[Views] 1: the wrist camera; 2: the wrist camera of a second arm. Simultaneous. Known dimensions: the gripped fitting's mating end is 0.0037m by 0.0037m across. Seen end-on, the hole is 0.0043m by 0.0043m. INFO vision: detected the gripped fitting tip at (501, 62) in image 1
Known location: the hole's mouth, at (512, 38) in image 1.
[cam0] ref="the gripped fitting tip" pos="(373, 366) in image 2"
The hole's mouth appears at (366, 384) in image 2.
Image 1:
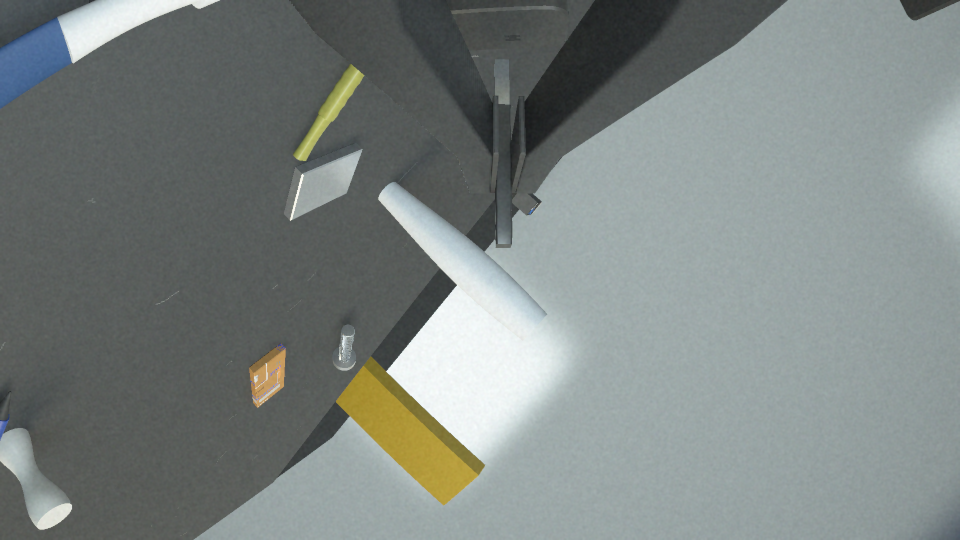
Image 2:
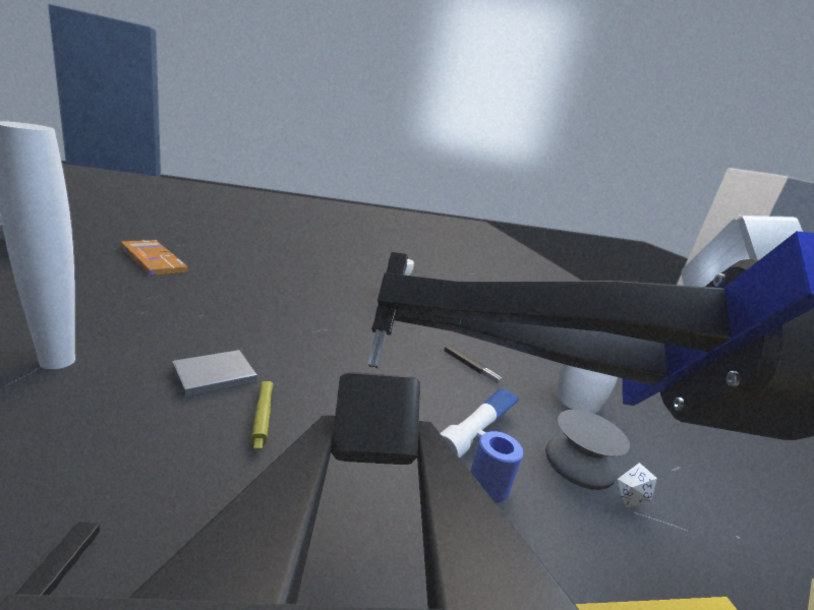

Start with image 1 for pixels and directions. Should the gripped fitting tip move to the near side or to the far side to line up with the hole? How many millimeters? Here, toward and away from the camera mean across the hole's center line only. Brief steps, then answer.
Image 1: tip at (501, 62), hole at (512, 38)
Image 2: tip at (373, 366), hole at (366, 384)
Let g be the gap along the axis, d the offset away from image 1's camera, and s the offset to the right in image 1
s ≈ -3.2 mm
In image 1 it looks 6.6 mm out along the axis: 0.92 g + 0.38 d = 6.6
In image 2 it looks 2.0 mm across the axis (right is positive): -1.0 d - 0.09 s = 2.0
Solving: g = 7.9 mm, d = -1.7 mm
So: far side, 1.7 mm

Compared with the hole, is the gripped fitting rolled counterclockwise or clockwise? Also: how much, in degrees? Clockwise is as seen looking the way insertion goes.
clockwise, 7 deg

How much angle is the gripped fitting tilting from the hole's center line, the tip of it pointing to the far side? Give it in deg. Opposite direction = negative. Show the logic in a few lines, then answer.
If it were straight, the gripped fitting would be seen about 70° from end-on
It's seen about 62° from end-on
Its back end leans 70 - 62 = 8° to the near side, so its tip points to the far side
So: 8
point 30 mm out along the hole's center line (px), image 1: (515, 141)
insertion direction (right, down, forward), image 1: [-0.01, -1.00, -0.03]
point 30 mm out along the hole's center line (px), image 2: (372, 309)
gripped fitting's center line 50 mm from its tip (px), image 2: (399, 256)
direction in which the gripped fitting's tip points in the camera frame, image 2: [-0.19, 0.88, -0.43]
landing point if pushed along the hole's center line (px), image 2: (371, 386)
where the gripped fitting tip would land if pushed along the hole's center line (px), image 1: (500, 35)
